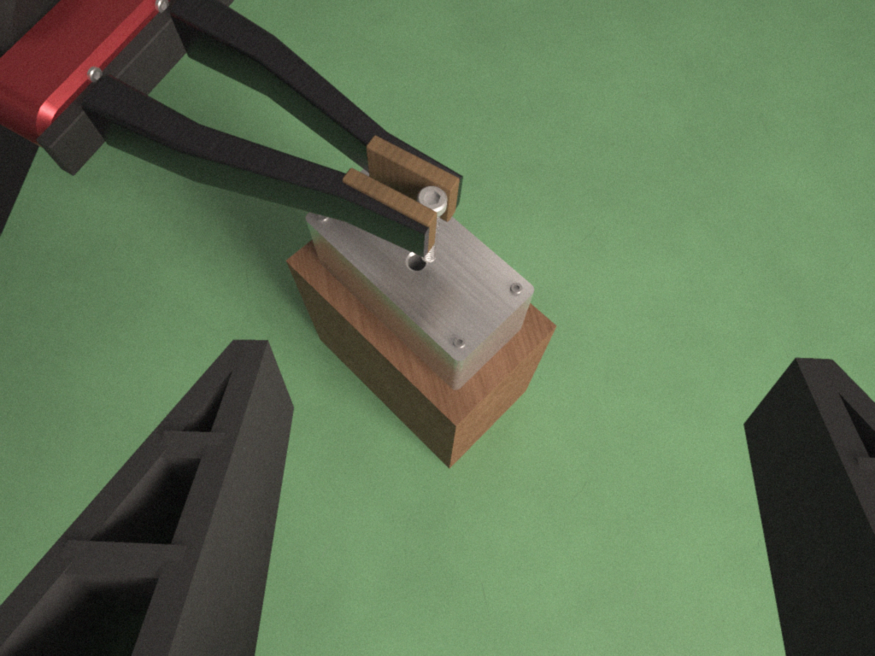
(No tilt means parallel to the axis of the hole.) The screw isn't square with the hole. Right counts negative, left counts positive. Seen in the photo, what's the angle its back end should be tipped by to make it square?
2°
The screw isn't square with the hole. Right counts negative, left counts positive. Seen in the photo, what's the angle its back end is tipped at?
-2°
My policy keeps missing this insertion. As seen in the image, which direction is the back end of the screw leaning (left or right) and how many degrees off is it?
Right, 2 degrees
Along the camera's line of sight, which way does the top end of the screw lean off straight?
Toward the camera
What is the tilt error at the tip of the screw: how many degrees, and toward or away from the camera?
2° away from the camera
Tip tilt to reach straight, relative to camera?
2° toward the camera.
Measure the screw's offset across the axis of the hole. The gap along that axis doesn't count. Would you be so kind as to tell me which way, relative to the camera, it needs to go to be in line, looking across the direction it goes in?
Away from the camera
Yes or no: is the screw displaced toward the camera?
Yes
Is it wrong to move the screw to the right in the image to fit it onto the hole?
Yes
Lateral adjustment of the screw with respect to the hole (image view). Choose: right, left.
Left
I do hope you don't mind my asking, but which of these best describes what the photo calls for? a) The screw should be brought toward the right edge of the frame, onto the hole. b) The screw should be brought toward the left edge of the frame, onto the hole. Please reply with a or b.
b
